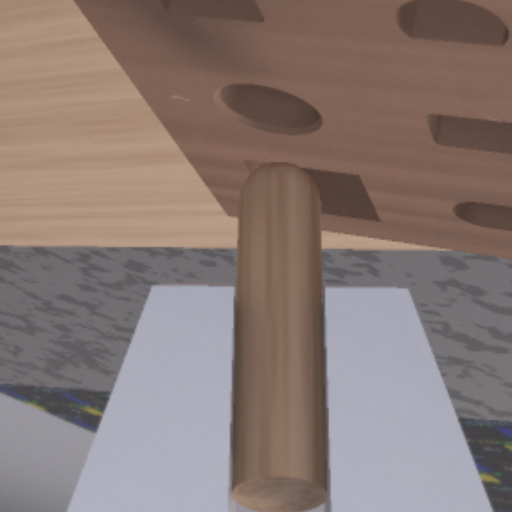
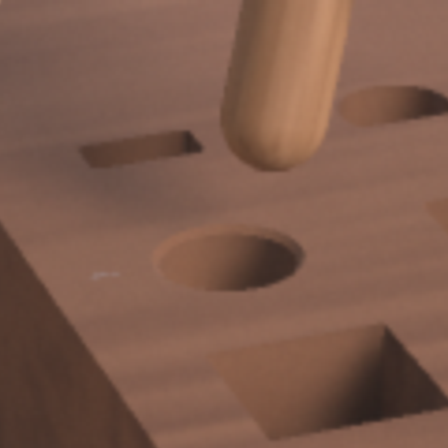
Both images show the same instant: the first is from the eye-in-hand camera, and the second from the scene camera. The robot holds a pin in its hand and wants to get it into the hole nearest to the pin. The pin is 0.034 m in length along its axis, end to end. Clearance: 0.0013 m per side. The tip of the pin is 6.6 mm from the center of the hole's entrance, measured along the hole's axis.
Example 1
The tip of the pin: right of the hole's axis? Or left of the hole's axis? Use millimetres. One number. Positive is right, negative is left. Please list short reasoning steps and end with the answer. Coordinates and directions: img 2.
Tip at (263, 169), hole at (228, 257)
Gap along the axis ≈ 6.6 mm
Pushed straight in, it lands at (263, 249)
Its miss has a component of 35.2 px right
Scale that way ≈ 12.87 px/mm
Offset = 35.2 / 12.87 = 2.7 mm
Answer: 2.7
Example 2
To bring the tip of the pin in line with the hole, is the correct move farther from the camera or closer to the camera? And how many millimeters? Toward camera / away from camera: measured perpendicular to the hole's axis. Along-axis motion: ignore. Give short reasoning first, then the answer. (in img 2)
Img 2: tip at (263, 169), hole at (228, 257)
Img 1: tip at (279, 169), hole at (267, 110)
Let g be the gap along the axis, d the offset away from img 2's camera, and s the offset to the right in img 2
s ≈ 2.7 mm
In img 2 it looks 6.5 mm out along the axis: 0.9 g + 0.43 d = 6.5
In img 1 it looks 5.6 mm out along the axis: 0.92 g - 0.39 d - 0.01 s = 5.6
Solving: g = 6.6 mm, d = 1.2 mm
Answer: 1.2 mm closer
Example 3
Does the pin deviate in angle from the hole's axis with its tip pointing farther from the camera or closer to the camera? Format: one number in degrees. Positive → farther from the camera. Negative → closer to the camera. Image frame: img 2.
-15
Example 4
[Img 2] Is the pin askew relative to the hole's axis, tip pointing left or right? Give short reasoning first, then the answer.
Tip at (263, 169)
10 mm back along its center line: (290, 38)
If it were straight, that would be at (263, 45)
The difference has a component of 27.1 px right
At about 13.31 px/mm, that's 27.1 / 13.31 = 2.0 mm
Its back end leans asin(2.0 / 10) = 12° that way, so its tip points left
Answer: Left
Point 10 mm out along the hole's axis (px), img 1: (244, 197)
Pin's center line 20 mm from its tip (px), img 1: (279, 347)
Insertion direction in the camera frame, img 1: [0.26, -0.87, 0.42]
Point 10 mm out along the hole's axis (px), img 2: (227, 136)
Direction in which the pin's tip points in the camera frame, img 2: [-0.18, 0.91, 0.36]
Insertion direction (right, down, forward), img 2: [0.04, 0.80, 0.59]
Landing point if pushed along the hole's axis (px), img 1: (294, 111)
